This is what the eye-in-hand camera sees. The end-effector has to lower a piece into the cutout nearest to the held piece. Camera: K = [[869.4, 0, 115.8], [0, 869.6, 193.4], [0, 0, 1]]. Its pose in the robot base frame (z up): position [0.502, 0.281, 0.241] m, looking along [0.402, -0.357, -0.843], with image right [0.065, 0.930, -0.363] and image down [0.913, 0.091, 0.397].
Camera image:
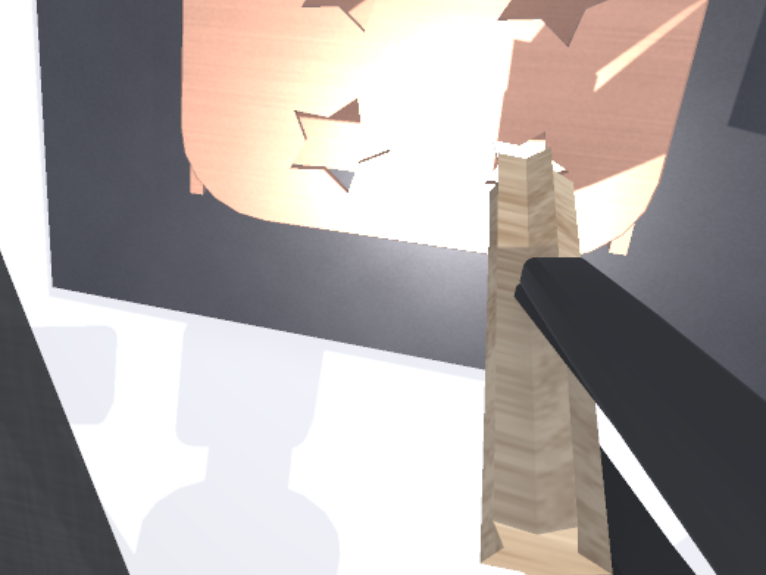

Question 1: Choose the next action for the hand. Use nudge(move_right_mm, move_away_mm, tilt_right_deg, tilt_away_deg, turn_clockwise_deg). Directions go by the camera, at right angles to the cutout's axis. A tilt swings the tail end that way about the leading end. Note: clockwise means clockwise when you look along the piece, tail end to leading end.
nudge(-0.8, -0.6, 2, -11, -1)
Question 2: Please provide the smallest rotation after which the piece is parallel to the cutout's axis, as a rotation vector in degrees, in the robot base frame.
[0, -12, 0]
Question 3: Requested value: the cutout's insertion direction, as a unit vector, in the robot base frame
[0.00, 0.00, -1.00]
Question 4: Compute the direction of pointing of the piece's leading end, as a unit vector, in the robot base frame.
[-0.20, -0.01, -0.98]
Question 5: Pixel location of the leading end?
(529, 176)
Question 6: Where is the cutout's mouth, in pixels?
(523, 166)
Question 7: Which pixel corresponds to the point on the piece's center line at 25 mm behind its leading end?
(531, 261)
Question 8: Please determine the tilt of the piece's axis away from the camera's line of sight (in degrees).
33.9
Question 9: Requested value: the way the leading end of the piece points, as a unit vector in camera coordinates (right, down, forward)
[0.34, -0.57, 0.75]
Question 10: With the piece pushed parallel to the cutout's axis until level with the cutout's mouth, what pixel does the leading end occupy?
(528, 169)
